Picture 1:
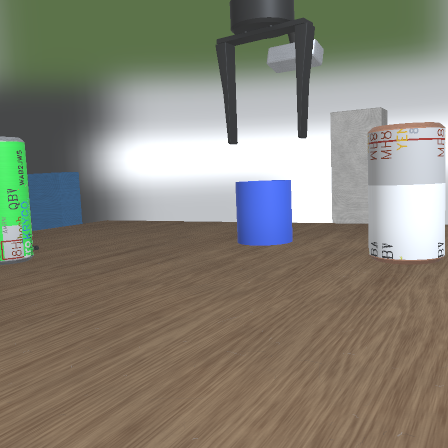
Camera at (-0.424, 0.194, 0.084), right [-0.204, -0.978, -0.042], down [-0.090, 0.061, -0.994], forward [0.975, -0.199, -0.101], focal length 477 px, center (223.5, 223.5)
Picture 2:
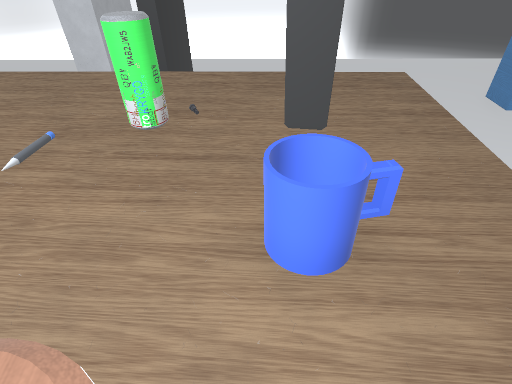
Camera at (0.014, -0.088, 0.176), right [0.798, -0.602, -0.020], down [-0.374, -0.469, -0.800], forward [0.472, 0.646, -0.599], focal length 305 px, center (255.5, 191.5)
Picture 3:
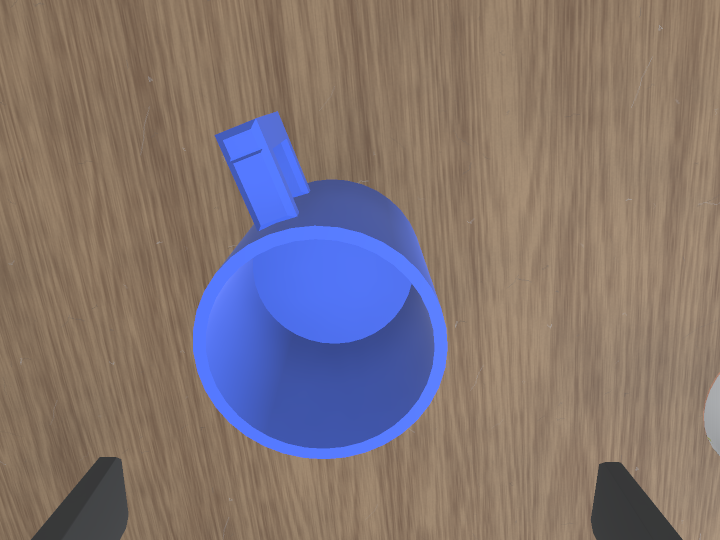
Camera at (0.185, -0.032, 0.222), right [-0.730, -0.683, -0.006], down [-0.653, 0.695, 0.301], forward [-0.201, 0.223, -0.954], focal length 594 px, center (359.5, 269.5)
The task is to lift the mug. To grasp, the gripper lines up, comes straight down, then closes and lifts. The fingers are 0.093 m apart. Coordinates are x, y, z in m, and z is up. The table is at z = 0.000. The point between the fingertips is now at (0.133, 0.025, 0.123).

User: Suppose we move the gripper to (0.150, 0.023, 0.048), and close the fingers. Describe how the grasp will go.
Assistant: It's held firmly, and lifts cleanly.
